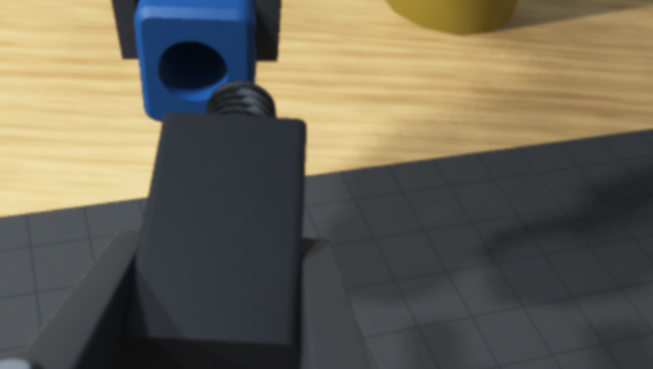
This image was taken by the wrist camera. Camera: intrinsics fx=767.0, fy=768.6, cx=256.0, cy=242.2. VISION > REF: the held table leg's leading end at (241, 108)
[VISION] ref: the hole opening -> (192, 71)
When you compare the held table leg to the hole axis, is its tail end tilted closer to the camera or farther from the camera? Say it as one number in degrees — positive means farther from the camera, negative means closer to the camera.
1
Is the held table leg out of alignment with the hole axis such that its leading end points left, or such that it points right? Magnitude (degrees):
1° right
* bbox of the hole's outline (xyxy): [157, 40, 227, 100]
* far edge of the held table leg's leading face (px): (237, 133)
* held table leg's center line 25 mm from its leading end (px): (233, 185)
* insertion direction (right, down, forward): [0.04, -0.72, 0.69]
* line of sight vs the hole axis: 35°
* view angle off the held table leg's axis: 38°
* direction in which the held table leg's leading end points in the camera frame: [0.06, -0.73, 0.68]
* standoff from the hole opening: 12 mm
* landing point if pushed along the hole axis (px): (244, 77)
